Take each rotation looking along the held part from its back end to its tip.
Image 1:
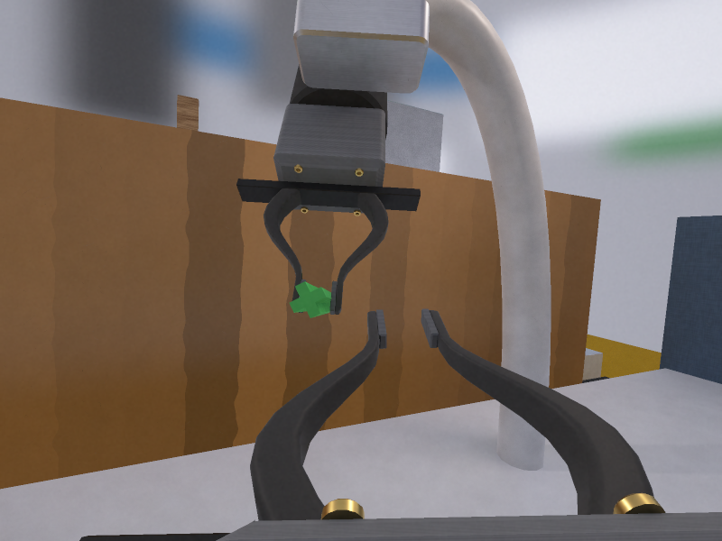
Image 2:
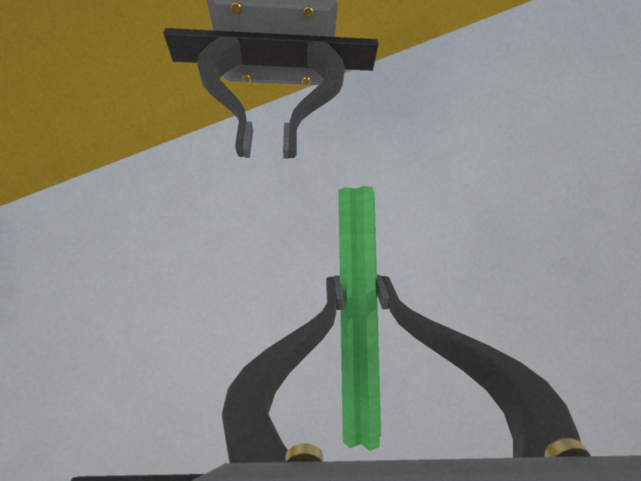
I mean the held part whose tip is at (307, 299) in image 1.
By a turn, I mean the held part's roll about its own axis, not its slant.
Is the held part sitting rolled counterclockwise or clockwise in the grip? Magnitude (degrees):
clockwise, 29°

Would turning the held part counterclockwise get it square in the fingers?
yes
